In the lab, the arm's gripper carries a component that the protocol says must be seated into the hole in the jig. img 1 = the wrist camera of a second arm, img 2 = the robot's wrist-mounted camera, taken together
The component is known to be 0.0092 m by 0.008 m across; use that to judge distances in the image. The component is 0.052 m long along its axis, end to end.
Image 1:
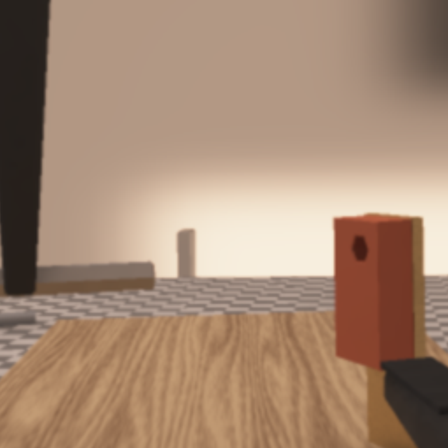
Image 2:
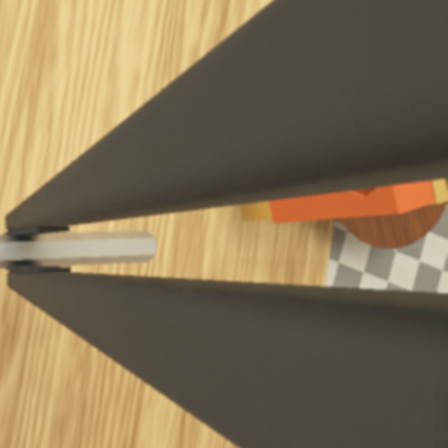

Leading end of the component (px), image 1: (153, 275)
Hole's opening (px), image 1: (359, 249)
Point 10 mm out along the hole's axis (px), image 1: (334, 251)
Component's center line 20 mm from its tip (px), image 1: (85, 278)
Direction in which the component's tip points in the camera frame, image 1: [0.96, -0.01, 0.28]
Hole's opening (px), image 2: (361, 181)
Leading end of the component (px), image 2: (150, 246)
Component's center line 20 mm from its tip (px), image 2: (85, 248)
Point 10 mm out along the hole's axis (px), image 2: (335, 189)
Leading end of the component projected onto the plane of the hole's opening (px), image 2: (352, 182)
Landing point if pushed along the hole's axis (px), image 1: (359, 257)

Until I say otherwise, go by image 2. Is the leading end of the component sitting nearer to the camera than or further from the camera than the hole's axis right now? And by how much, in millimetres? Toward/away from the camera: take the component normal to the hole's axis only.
2.8 mm further

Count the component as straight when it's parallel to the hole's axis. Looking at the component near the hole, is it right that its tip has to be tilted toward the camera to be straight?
Yes

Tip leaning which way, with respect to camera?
Away from the camera.
